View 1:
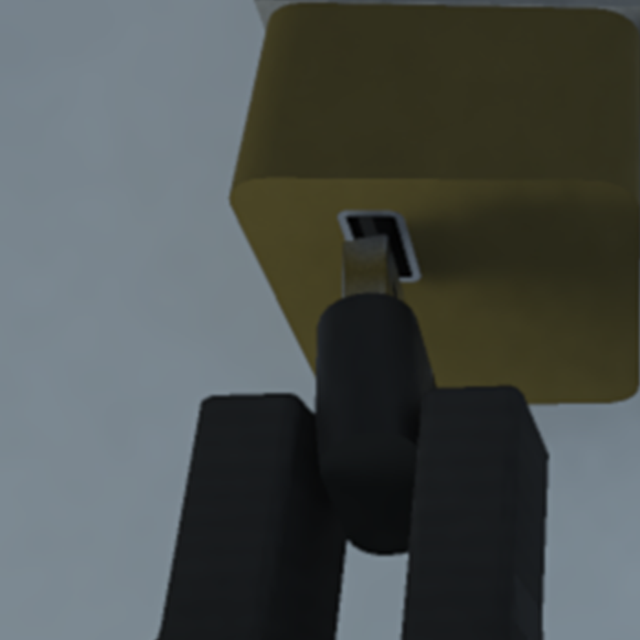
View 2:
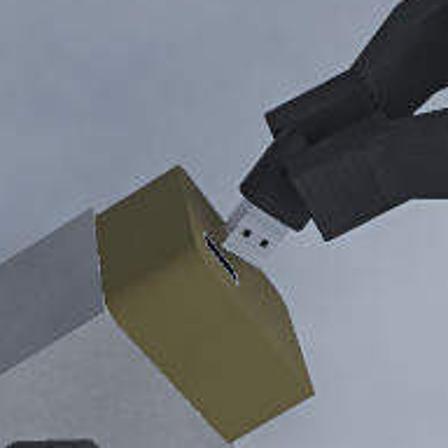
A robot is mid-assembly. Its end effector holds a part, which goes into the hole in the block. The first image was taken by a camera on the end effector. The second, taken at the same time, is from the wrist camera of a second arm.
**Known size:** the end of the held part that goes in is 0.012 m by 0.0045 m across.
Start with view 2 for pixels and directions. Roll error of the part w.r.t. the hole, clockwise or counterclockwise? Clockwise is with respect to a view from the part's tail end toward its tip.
Counterclockwise
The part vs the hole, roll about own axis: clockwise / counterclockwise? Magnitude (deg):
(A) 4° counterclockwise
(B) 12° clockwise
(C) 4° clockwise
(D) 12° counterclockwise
A
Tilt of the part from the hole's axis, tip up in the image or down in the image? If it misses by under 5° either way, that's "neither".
Down
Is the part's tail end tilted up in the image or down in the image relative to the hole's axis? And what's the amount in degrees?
Up, 21°
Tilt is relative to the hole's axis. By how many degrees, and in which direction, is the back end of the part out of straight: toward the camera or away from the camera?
2°, toward the camera
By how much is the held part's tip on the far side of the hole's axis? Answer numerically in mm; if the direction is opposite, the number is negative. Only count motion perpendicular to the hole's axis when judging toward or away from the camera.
0
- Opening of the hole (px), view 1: (380, 247)
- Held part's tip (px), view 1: (377, 279)
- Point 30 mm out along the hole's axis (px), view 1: (343, 518)
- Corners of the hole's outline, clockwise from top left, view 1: (344, 214), (395, 214), (414, 277), (367, 277)
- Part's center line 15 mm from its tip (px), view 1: (380, 379)
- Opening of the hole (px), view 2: (221, 259)
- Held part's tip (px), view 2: (236, 253)
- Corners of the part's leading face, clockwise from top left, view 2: (213, 237), (252, 260), (259, 269), (220, 247)
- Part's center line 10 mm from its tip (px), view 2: (263, 218)
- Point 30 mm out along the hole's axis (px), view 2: (336, 188)
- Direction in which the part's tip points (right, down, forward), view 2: [-0.61, 0.77, 0.19]
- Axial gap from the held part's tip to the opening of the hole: 3 mm
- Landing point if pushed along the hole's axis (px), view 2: (223, 261)
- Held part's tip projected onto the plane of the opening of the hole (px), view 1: (381, 252)
